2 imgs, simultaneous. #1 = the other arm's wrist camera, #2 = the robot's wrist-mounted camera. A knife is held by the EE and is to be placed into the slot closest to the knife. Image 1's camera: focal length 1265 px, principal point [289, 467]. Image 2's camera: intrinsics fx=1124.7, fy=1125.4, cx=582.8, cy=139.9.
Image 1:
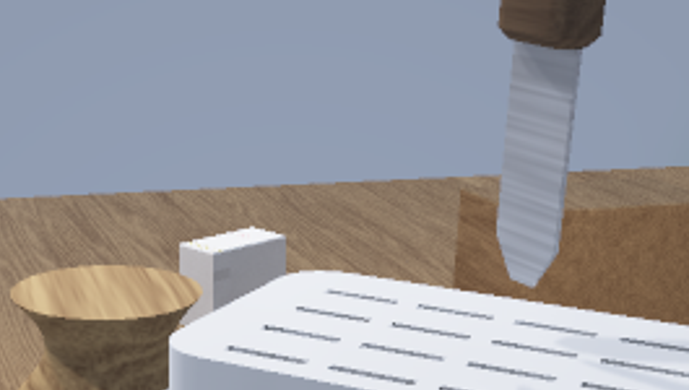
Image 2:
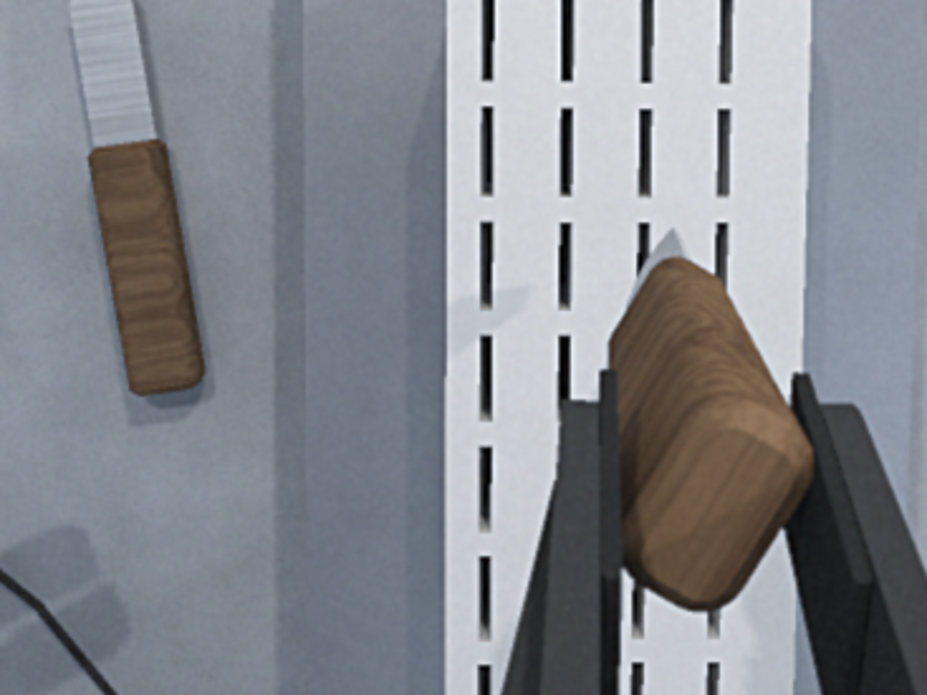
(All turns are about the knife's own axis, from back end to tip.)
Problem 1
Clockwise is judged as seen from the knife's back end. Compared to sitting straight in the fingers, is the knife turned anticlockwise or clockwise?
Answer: clockwise
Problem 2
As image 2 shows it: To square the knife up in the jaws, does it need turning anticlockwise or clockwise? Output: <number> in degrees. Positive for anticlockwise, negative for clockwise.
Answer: 30
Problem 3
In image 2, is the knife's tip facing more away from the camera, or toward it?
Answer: away
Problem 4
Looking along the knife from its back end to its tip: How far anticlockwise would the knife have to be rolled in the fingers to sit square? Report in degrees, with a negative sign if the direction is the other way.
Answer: 30
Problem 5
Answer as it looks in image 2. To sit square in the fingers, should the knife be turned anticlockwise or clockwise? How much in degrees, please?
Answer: anticlockwise, 30 deg
